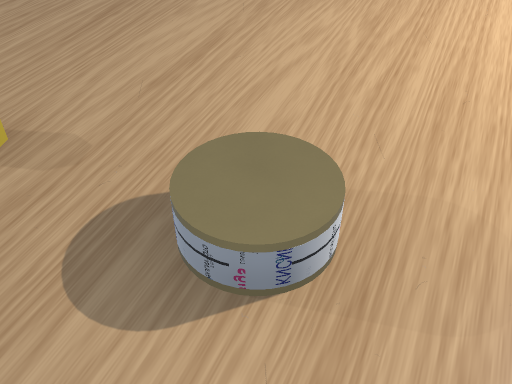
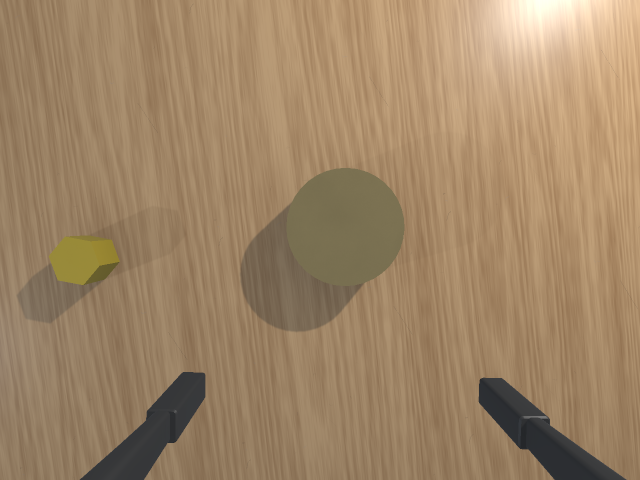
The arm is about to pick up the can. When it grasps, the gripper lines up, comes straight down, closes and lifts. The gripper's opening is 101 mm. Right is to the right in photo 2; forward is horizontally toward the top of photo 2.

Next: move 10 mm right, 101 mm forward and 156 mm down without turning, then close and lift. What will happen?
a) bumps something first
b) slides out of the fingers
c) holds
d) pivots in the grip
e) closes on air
b

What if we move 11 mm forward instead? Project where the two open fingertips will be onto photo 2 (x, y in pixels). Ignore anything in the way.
[205, 355] and [478, 360]

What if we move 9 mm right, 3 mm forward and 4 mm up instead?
[226, 382] and [507, 387]

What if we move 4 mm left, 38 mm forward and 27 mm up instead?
[165, 298] and [504, 304]

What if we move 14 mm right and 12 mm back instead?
[244, 417] and [516, 422]

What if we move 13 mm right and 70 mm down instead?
[266, 333] and [451, 336]

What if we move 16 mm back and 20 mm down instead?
[220, 403] and [458, 408]

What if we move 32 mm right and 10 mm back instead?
[292, 412] and [563, 417]

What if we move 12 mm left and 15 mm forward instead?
[171, 344] and [445, 349]
